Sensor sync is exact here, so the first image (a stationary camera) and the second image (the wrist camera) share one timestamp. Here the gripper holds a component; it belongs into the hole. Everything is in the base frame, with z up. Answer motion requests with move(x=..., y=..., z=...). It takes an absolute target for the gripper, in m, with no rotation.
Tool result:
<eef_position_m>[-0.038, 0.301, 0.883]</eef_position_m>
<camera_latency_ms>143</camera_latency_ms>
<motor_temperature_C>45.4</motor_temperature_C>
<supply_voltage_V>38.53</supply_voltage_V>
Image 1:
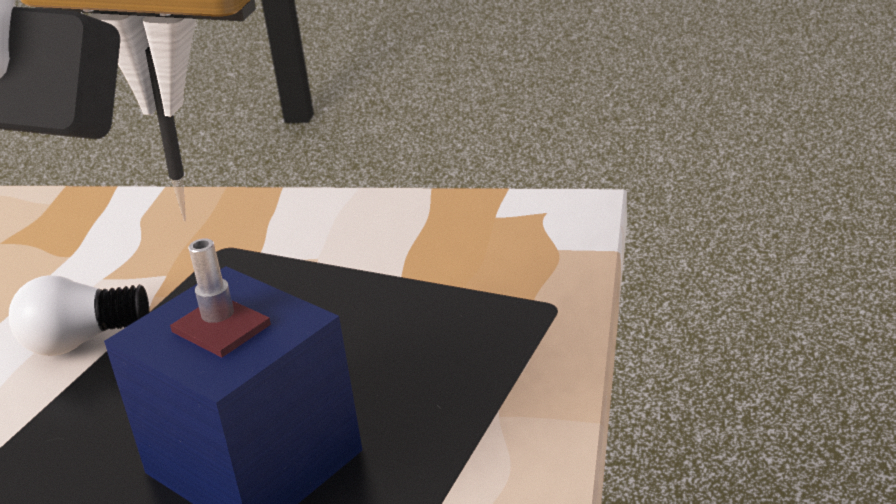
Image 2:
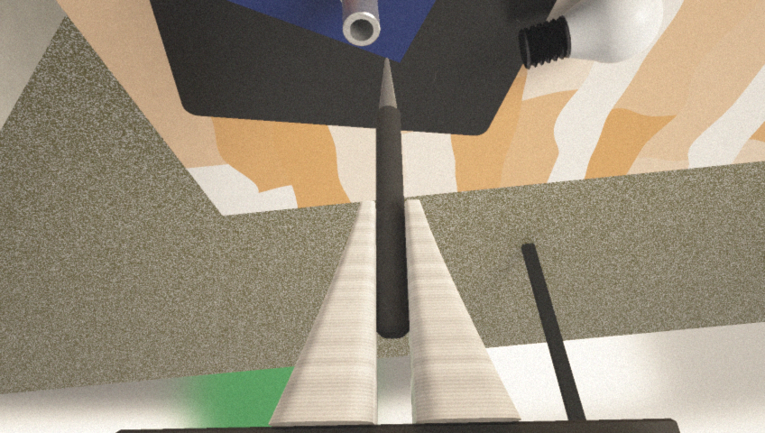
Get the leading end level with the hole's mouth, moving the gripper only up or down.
move(x=-0.038, y=0.301, z=0.872)

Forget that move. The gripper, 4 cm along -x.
move(x=-0.078, y=0.301, z=0.883)

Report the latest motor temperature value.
45.4 C
